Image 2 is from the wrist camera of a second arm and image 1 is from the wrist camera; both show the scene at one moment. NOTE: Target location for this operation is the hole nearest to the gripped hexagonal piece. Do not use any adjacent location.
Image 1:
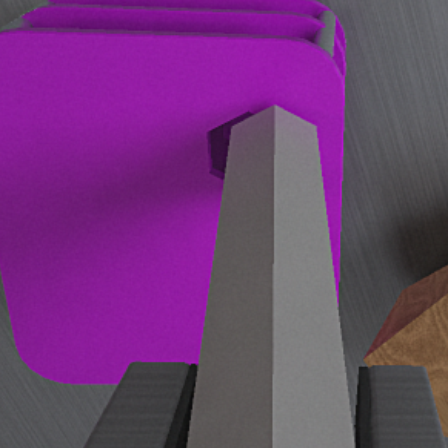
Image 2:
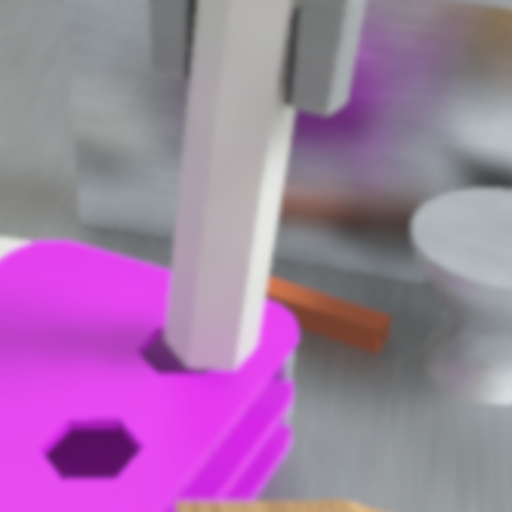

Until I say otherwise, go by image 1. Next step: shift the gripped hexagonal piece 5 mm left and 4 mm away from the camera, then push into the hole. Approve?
Not yet. Swing the gripped hexagonal piece's back end 6° left, pivoting on its tip. Then make that move, and guide it straight in.
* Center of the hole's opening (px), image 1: [249, 153]
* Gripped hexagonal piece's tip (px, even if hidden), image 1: [274, 144]
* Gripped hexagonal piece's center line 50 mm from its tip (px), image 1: [272, 296]
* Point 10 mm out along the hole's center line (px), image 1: [242, 176]
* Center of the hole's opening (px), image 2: [182, 349]
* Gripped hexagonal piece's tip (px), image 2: [210, 346]
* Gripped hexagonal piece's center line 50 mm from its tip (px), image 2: [234, 163]
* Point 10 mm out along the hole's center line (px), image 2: [182, 315]
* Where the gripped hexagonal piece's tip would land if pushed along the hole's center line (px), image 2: [210, 350]
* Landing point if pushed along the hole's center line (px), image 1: [274, 142]

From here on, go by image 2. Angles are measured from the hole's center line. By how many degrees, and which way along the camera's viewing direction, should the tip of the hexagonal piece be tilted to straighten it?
3° toward the camera
